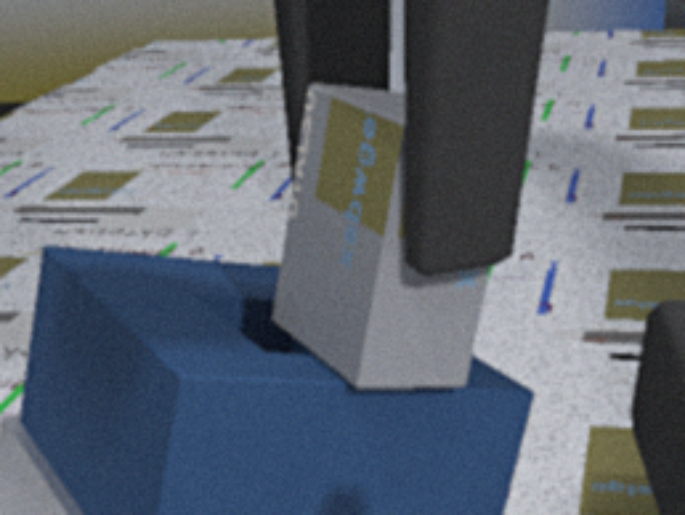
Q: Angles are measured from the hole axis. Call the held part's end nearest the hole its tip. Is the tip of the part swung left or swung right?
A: It's swung right.

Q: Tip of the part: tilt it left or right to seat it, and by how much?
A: Left by 2°

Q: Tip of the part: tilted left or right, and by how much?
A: Right by 2°

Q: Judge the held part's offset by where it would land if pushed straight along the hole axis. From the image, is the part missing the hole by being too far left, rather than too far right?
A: No

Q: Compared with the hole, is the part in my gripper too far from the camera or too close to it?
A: It's too close to the camera.

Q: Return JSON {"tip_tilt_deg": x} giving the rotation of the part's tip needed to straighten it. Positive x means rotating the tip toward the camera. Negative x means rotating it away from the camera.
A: {"tip_tilt_deg": 3}

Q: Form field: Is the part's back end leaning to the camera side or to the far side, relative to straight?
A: The back end leans 3° to the camera side.
